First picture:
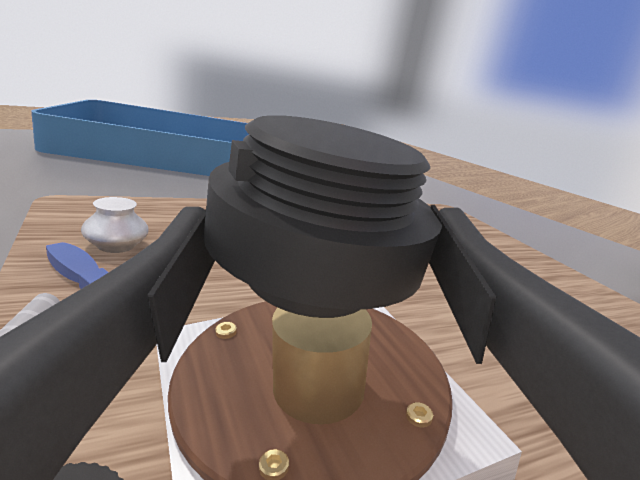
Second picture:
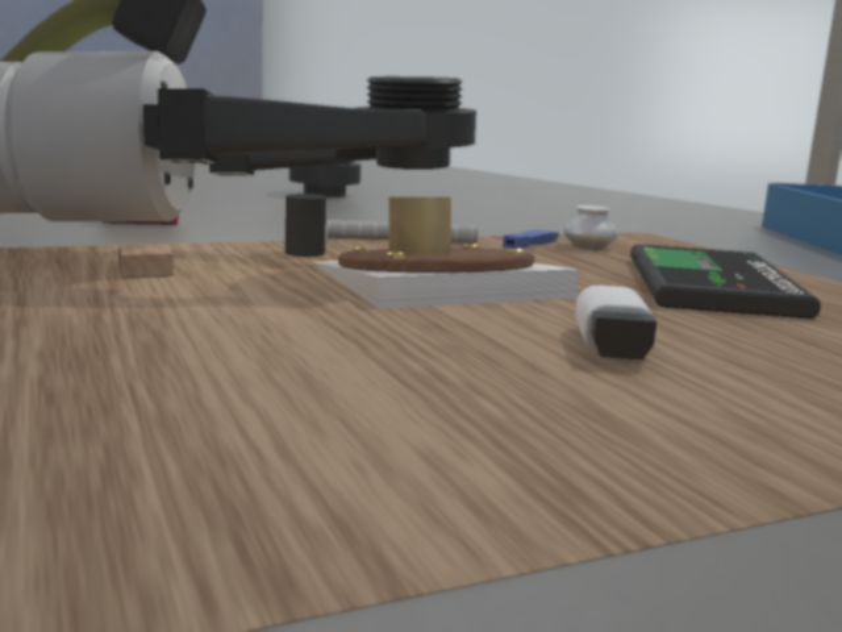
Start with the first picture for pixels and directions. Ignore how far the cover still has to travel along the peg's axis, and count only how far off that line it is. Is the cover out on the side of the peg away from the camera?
No
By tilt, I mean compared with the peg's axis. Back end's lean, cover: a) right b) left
a
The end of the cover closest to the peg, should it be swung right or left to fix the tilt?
It should be swung right.
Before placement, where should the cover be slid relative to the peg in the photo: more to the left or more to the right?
It should be slid more to the right.
